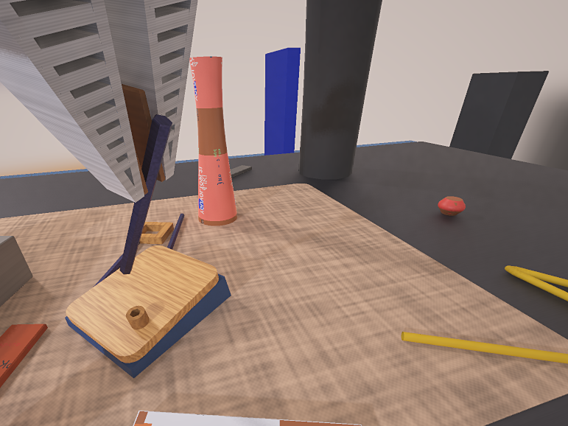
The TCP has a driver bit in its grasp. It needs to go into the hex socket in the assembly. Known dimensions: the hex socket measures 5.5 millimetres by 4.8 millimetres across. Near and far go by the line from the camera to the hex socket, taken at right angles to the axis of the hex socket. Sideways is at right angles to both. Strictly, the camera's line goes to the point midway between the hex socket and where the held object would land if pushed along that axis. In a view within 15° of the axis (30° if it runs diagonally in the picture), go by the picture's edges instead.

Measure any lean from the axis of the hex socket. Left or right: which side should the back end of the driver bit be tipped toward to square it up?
Left
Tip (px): [125, 270]
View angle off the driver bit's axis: 31.0°
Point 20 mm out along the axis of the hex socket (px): [119, 284]
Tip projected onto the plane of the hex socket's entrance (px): [145, 310]
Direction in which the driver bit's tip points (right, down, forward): [-0.42, 0.54, 0.73]
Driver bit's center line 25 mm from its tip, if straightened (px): [101, 222]
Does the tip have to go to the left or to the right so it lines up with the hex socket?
Left
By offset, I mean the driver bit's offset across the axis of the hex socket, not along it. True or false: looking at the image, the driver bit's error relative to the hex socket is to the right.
True
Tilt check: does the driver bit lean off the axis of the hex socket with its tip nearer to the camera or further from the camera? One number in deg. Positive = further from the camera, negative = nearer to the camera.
+30.7
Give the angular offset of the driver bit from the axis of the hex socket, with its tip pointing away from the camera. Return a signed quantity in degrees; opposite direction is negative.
+30.7
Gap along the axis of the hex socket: 27.2 mm
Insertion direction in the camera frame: [0.12, 0.78, 0.62]
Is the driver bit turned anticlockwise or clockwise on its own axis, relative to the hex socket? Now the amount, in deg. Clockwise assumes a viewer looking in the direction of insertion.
Unclear from this view: somewhere between 22.0° clockwise and 12.0° anticlockwise. A closer look or another angle would help.
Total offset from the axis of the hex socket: 5.4 mm
